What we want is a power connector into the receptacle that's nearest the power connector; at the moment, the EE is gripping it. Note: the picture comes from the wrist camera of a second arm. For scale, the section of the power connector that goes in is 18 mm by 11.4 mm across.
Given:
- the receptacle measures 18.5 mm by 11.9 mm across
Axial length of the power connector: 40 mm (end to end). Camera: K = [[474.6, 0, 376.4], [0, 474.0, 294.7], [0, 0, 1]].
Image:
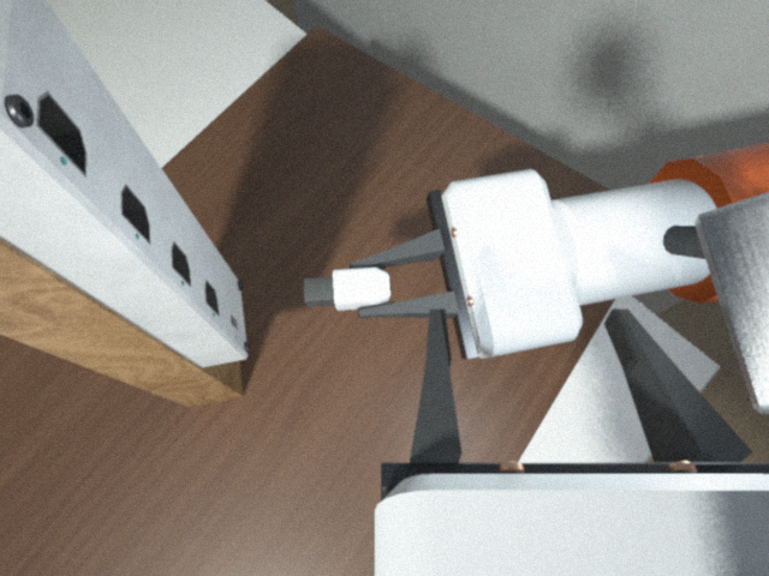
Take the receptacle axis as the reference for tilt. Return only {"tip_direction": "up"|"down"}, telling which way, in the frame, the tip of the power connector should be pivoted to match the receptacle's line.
{"tip_direction": "down"}
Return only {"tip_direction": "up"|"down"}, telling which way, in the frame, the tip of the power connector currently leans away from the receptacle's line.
{"tip_direction": "up"}
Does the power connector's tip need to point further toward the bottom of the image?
Yes
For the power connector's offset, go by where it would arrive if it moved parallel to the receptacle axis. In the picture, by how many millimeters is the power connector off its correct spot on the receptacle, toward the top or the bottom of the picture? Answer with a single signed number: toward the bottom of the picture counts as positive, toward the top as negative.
+6.1 mm
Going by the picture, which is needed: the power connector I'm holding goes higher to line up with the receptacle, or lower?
higher
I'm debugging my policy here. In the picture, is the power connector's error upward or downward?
Downward
